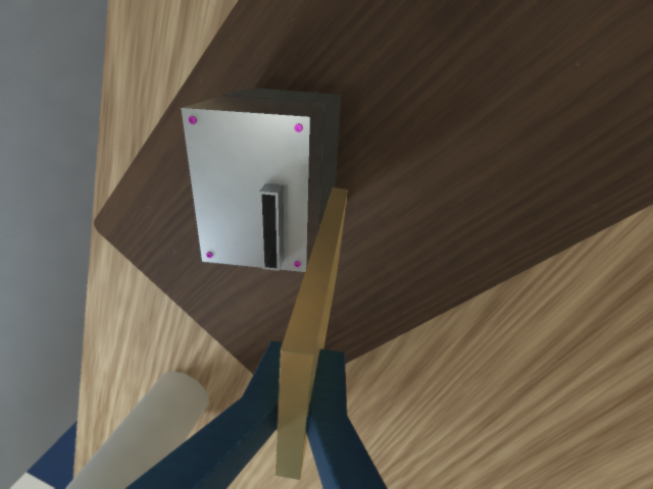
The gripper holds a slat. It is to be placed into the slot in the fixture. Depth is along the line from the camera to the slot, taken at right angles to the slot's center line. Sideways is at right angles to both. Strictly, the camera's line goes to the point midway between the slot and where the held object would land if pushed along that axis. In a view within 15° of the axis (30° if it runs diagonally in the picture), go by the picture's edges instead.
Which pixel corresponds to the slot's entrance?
(269, 233)
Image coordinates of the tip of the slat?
(334, 233)
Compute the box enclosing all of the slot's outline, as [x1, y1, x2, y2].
[261, 194, 277, 268]
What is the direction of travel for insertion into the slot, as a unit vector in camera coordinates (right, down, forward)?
[0.12, -0.47, 0.87]
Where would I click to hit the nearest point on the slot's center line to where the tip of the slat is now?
(256, 256)
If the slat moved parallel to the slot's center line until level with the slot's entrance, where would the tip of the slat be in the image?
(339, 212)
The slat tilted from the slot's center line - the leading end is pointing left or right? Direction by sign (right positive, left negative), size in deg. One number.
0
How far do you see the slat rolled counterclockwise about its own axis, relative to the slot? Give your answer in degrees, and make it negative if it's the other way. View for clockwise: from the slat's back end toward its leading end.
-3
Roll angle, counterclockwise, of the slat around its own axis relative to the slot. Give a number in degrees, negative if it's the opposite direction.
-3
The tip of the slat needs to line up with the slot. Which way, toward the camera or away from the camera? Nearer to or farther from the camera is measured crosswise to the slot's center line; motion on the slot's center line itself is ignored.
Away
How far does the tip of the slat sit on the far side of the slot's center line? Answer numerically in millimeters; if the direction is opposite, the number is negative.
-27.8
